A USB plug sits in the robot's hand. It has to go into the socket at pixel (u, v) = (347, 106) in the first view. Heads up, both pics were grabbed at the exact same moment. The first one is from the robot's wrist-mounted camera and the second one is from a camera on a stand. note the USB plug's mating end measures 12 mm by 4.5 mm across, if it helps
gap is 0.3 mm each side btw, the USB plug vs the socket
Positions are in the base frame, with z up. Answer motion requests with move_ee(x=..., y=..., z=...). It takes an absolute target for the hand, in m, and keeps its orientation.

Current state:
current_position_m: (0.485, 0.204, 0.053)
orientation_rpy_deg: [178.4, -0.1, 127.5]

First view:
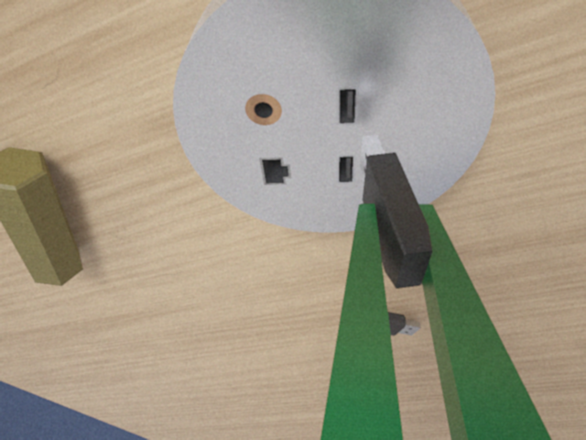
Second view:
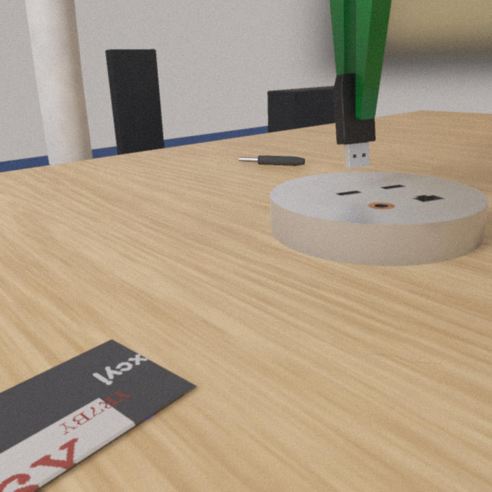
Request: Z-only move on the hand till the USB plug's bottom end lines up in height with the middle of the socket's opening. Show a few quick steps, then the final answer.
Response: Now at (0.485, 0.204, 0.053)
Move by (0.000, 0.000, -0.011)
x: 0.485 + 0.000 = 0.485
y: 0.204 + 0.000 = 0.204
z: 0.053 - 0.011 = 0.042
So: move_ee(x=0.485, y=0.204, z=0.042)
